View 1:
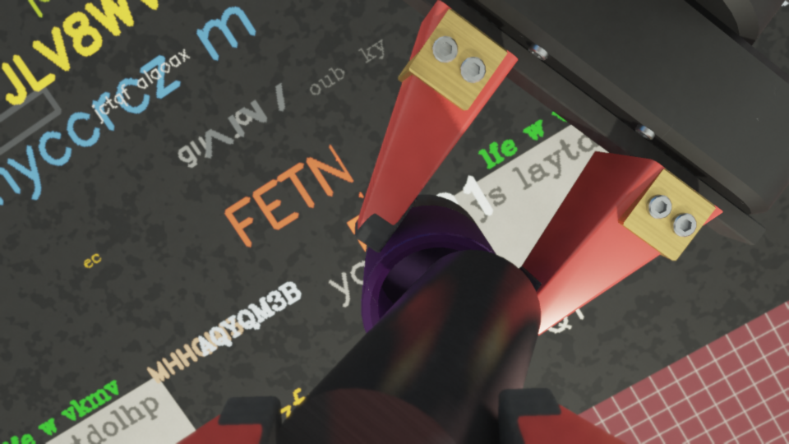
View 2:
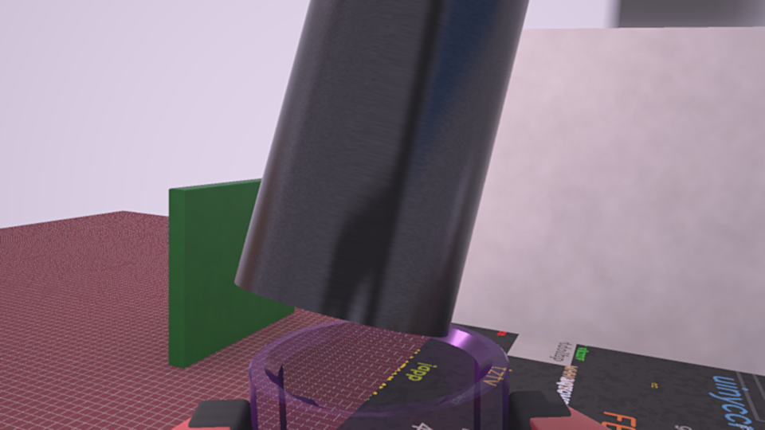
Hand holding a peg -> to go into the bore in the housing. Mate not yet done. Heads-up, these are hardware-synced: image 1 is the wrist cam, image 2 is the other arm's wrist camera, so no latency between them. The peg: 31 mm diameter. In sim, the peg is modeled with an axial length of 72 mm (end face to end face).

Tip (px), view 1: [475, 311]
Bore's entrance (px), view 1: [438, 308]
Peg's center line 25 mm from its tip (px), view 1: [451, 354]
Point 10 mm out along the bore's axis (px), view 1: [442, 322]
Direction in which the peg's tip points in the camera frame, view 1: [0.32, -0.22, 0.92]
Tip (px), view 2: [342, 307]
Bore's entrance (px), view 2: [378, 355]
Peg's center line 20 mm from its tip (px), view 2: [376, 172]
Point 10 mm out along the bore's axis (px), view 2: [377, 293]
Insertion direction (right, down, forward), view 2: [0.02, 0.99, 0.14]
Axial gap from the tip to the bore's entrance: 9.9 mm
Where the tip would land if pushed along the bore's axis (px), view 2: [344, 373]
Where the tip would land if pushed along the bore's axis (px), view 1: [470, 298]
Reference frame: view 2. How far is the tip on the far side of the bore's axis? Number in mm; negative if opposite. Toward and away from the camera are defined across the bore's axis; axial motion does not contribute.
-6.7
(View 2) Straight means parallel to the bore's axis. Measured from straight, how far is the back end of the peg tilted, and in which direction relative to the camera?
12°, away from the camera
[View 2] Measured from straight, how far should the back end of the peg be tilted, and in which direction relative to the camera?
12°, toward the camera
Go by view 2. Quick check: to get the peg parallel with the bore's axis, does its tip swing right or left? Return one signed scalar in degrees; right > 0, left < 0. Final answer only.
+16
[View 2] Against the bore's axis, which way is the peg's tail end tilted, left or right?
Right
